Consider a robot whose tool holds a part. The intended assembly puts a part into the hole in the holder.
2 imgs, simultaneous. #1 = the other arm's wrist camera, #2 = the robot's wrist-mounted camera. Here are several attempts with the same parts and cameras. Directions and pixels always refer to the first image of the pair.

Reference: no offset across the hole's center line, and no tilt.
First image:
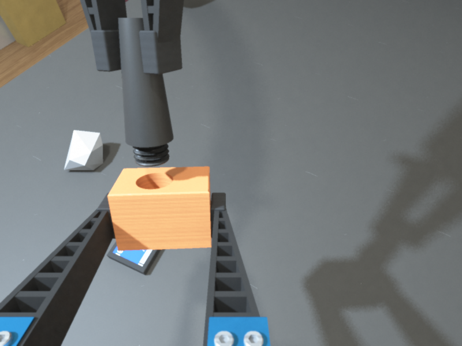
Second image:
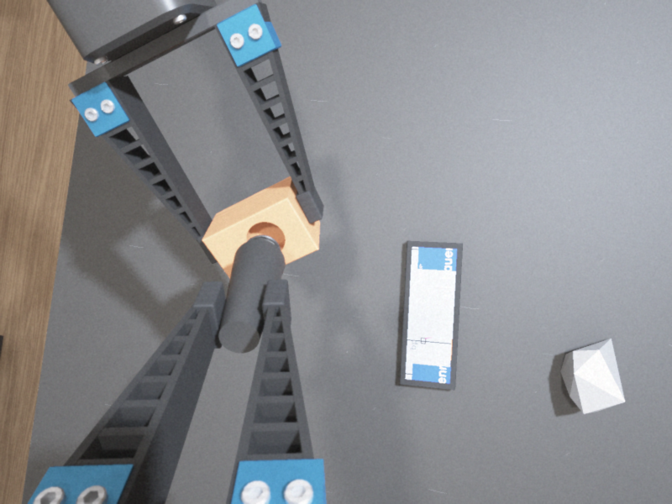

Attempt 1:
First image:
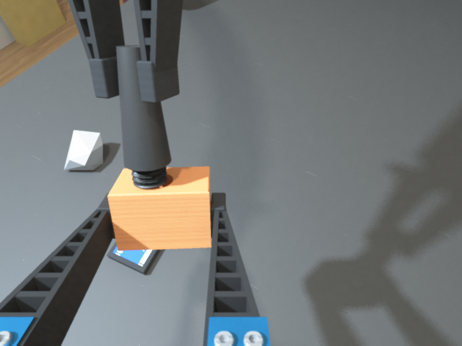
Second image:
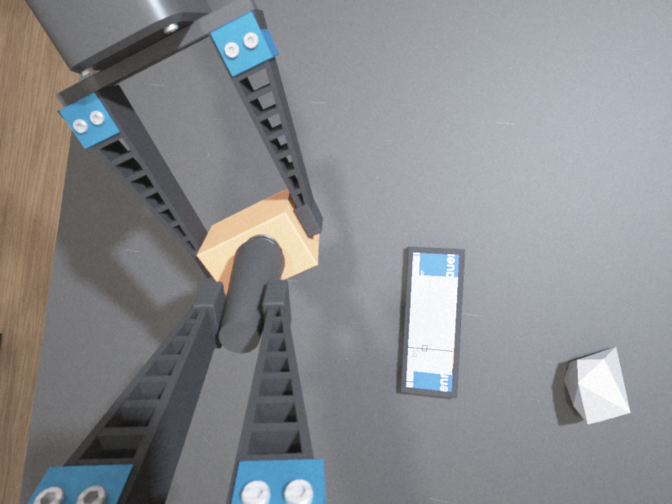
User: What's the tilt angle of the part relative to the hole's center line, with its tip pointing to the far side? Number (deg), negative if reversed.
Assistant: 0.2
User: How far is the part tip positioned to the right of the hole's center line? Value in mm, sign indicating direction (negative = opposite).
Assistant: -2
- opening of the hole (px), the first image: (154, 180)

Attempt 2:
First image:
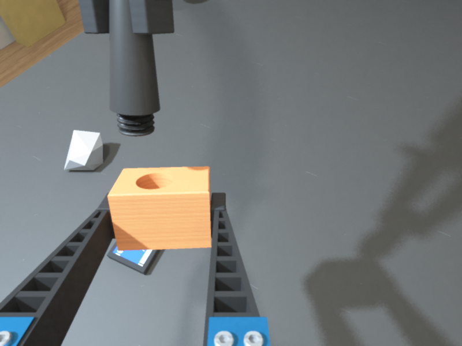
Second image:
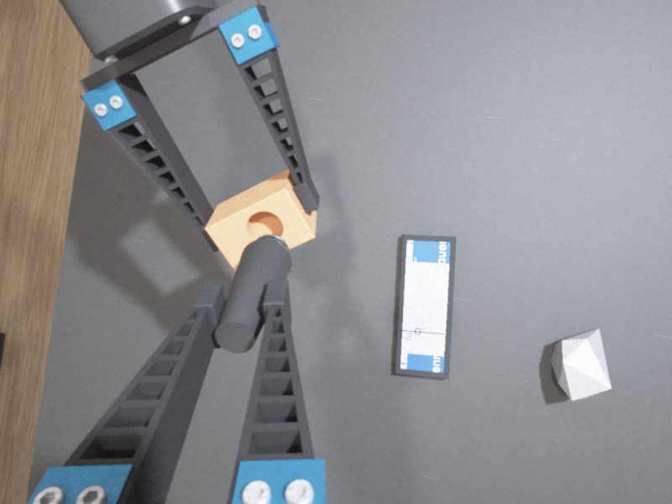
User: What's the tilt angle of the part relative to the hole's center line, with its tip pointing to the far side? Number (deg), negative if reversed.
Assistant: 2.8
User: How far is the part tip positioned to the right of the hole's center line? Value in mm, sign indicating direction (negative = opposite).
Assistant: -5
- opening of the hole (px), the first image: (154, 180)
